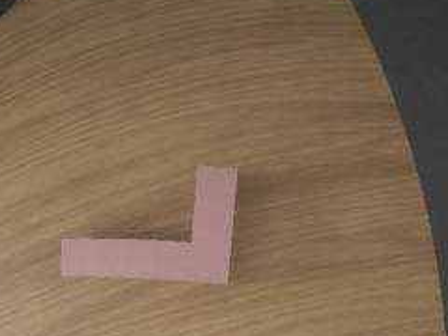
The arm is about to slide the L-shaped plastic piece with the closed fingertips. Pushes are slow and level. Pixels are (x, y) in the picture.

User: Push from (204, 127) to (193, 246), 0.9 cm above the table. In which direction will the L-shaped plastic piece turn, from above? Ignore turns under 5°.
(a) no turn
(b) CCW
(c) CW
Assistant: c
